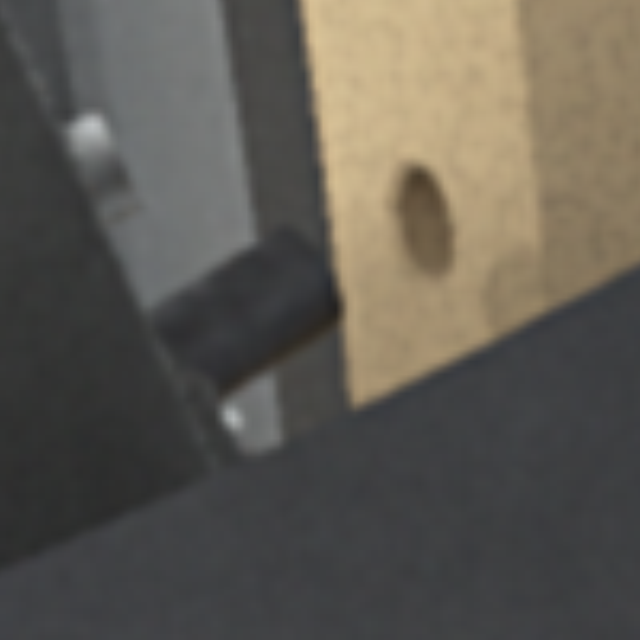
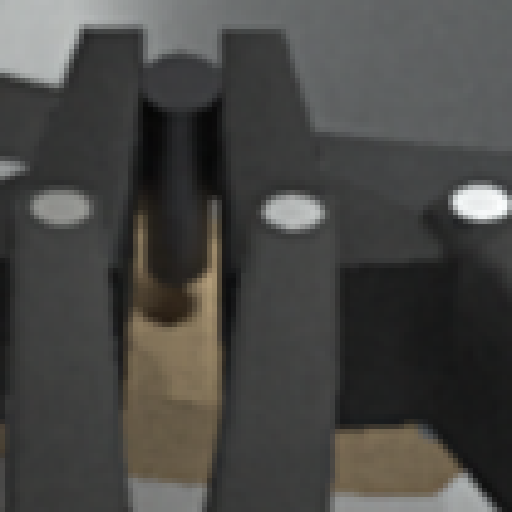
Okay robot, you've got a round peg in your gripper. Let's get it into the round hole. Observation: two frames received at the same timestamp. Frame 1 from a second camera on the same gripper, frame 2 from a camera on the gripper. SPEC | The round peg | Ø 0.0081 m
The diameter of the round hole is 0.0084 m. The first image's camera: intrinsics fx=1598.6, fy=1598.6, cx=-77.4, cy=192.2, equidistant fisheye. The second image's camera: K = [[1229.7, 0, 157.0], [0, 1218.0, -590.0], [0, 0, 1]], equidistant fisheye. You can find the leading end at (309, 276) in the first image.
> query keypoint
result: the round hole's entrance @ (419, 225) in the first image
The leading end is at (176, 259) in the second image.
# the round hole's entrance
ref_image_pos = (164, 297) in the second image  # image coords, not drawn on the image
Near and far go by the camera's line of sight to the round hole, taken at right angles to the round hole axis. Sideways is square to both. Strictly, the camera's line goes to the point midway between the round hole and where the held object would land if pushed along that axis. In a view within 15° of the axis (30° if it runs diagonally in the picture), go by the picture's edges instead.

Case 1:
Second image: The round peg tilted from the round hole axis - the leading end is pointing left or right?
Right
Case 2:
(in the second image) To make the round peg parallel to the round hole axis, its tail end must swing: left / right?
Right
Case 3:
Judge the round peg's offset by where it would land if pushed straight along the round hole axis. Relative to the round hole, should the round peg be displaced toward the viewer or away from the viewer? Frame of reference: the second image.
Away from the viewer
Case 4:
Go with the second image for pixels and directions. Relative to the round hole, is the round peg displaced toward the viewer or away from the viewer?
Toward the viewer
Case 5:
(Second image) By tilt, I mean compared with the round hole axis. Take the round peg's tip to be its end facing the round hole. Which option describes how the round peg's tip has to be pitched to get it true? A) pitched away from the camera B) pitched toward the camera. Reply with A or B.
B
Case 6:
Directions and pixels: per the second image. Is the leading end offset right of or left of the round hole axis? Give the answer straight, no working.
Left
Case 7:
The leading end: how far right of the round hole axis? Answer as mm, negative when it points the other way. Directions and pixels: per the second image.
-1
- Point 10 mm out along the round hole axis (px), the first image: (297, 252)
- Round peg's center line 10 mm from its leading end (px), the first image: (194, 350)
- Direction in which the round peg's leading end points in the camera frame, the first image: [0.85, -0.49, 0.20]
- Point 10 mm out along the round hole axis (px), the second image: (191, 255)
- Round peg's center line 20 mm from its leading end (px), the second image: (179, 166)
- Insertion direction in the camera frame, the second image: [-0.31, 0.92, 0.24]
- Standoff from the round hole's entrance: 10 mm
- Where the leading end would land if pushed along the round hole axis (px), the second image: (151, 299)
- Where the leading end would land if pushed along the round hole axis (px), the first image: (426, 248)
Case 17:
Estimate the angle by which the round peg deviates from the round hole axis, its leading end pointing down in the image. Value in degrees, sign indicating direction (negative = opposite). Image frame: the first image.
-18
